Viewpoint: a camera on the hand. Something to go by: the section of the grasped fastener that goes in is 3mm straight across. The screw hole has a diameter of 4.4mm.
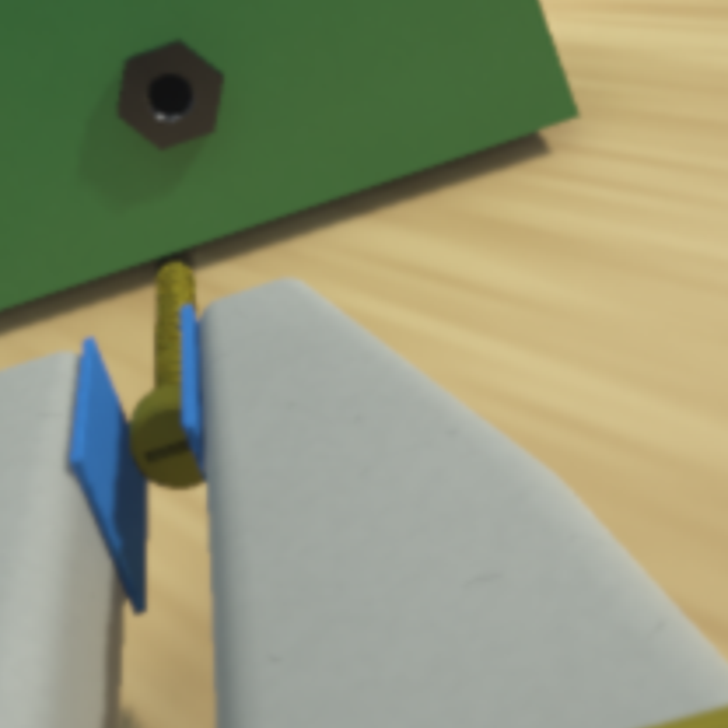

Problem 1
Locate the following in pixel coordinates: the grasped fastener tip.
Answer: [175, 282]
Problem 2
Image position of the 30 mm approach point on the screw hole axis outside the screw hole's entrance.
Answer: [169, 208]
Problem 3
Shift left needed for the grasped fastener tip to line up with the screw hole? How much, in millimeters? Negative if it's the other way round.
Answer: 0.5
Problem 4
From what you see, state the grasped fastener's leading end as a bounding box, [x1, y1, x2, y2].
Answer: [155, 263, 195, 300]
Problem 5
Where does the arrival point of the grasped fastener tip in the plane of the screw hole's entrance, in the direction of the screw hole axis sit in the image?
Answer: [174, 95]
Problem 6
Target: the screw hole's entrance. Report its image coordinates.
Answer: [170, 96]
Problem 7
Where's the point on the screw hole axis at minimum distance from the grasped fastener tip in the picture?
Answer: [169, 283]
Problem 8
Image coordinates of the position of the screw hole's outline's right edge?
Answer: [192, 97]
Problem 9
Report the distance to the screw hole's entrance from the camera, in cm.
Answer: 16.9 cm
